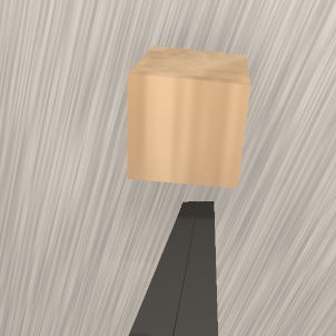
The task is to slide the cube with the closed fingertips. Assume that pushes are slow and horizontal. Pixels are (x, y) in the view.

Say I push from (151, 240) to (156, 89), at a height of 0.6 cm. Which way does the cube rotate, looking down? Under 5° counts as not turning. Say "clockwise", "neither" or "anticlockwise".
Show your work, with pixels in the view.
In the view, it goes mostly up.
The center of mass is at (192, 111). Projected to the push's height, it's at (194, 102).
The push's line passes left of the center of mass.
Pushing up, left of the center of mass, turns it clockwise.
Answer: clockwise
